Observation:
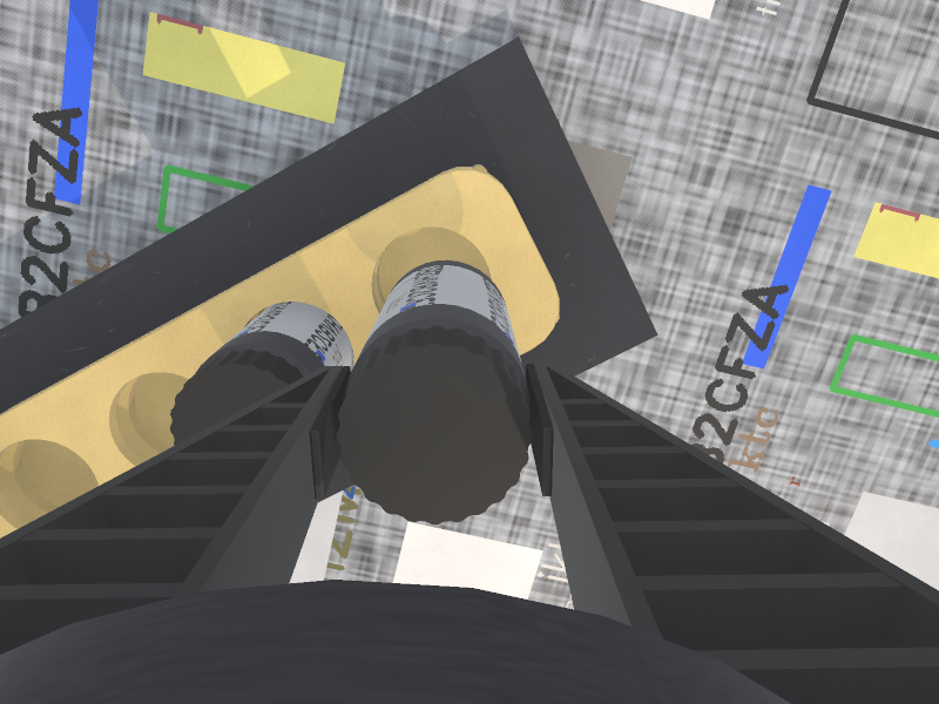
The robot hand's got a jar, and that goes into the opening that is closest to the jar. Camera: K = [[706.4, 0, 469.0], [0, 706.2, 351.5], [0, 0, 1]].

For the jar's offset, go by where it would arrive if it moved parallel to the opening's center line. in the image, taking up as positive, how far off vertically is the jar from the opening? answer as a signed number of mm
-6 mm
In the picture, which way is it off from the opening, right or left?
right
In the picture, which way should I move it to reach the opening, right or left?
left
